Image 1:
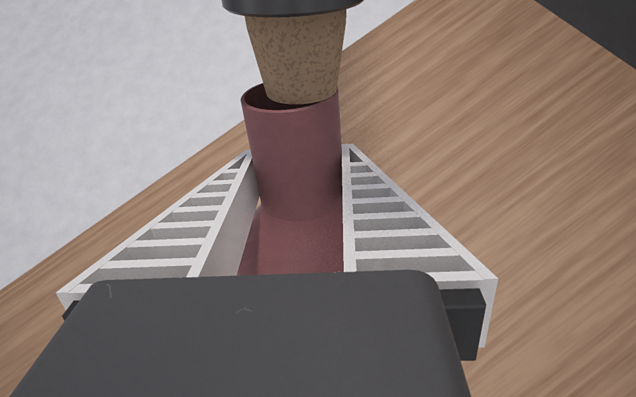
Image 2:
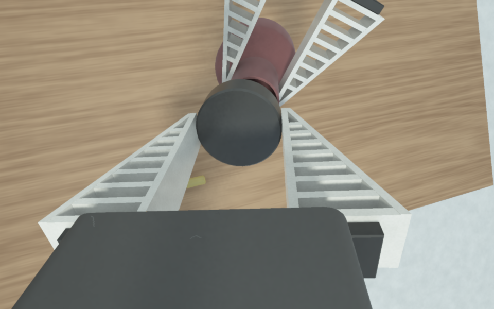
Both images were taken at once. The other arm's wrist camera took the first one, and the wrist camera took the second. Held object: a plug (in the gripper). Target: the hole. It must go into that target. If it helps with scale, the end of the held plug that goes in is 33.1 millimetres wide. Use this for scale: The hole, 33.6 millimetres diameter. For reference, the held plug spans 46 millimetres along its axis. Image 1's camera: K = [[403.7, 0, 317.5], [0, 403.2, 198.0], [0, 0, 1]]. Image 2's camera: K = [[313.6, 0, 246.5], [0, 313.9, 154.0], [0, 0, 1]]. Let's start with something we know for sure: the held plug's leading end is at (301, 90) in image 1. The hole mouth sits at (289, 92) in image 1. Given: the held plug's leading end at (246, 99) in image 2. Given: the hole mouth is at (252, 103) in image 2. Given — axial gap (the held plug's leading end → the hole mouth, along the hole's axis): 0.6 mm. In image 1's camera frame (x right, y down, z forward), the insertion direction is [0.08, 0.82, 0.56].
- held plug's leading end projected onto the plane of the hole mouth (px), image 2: (246, 99)
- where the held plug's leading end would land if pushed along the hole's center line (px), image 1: (301, 92)
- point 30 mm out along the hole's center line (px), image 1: (277, 3)

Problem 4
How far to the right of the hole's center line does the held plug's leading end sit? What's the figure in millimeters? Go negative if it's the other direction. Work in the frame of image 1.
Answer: 4.6

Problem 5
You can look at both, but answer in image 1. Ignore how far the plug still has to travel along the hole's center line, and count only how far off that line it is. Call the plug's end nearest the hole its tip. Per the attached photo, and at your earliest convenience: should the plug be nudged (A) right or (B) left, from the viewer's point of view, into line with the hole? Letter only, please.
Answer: B

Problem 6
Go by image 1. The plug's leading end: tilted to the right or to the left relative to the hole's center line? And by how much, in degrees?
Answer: 2 deg left

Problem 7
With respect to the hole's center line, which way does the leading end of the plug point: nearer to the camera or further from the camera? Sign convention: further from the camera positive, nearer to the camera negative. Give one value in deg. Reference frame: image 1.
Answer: 1
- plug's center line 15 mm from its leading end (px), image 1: (298, 48)
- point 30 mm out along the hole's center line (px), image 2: (249, 123)

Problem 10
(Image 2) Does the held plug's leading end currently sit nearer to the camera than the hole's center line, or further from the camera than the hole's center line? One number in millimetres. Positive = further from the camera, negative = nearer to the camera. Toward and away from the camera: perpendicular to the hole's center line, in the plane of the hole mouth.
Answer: -2.3
